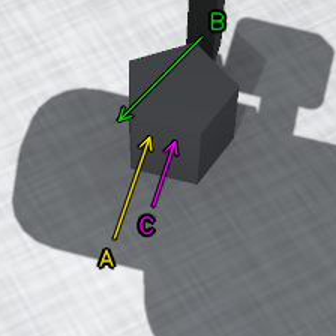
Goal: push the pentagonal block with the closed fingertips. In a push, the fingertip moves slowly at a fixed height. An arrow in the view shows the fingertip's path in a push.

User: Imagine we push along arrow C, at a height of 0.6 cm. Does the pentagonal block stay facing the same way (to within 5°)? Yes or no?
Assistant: Yes

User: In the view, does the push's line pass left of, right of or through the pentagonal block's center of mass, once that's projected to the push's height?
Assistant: Through it

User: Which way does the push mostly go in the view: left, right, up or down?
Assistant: up
